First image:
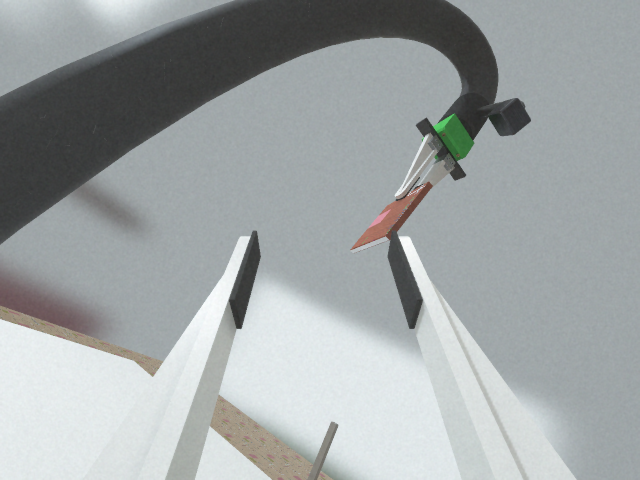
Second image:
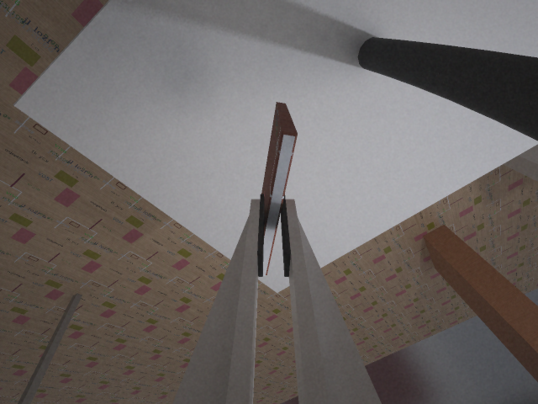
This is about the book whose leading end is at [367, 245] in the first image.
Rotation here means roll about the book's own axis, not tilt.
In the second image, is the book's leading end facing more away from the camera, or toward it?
Away
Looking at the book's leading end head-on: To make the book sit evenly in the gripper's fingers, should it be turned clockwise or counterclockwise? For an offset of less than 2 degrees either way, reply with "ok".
Clockwise
